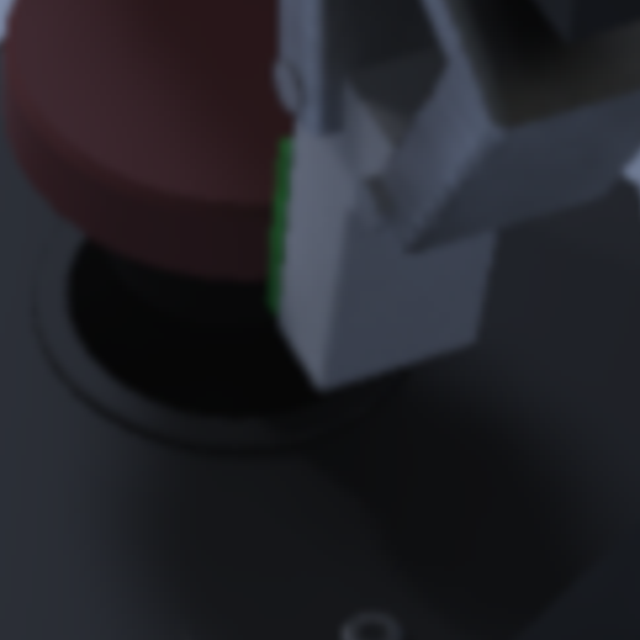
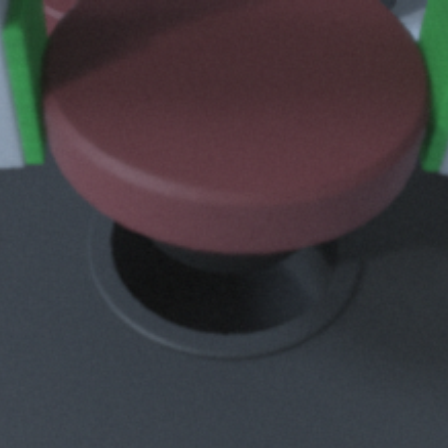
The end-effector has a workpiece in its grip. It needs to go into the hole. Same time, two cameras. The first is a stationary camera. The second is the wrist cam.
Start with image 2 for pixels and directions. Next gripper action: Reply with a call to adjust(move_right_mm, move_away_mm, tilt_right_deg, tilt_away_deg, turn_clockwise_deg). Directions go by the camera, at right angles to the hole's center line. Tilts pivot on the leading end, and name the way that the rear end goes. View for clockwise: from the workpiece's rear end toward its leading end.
adjust(0.0, 0.3, 0, 0, 0)
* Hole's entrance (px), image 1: (228, 295)
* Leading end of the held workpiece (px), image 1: (229, 233)
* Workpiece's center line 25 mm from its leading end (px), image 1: (241, 54)
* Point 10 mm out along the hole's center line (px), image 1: (232, 227)
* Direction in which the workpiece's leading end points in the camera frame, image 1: [0.03, 0.70, 0.71]
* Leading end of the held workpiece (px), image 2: (227, 202)
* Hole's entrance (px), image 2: (224, 240)
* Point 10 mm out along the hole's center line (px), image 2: (228, 197)
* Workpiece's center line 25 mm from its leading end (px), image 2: (237, 69)
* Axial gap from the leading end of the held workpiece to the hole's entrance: 9.2 mm
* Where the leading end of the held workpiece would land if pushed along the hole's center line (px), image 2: (224, 242)
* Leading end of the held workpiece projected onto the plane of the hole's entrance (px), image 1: (225, 295)
